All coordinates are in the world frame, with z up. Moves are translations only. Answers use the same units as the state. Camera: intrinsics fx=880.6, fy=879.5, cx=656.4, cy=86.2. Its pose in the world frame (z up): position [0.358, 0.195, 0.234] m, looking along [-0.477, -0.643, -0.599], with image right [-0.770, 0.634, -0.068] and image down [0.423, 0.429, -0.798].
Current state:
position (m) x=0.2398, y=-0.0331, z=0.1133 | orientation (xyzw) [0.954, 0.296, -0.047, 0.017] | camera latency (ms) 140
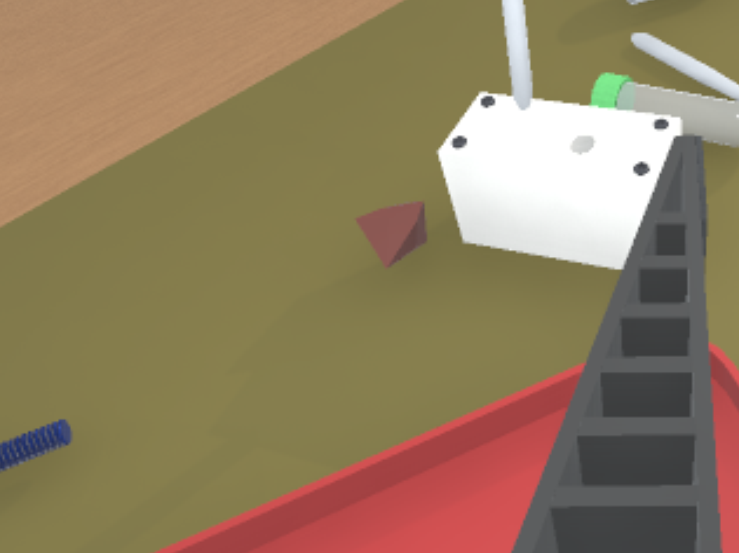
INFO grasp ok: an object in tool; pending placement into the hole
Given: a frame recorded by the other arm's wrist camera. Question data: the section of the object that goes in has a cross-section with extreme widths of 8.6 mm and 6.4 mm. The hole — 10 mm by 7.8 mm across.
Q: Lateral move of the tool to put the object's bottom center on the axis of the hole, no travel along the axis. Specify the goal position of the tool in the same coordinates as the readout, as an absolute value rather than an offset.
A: x=0.2339, y=-0.0078, z=0.1133
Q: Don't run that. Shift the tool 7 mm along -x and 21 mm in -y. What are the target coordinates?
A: x=0.2328, y=-0.0541, z=0.1133
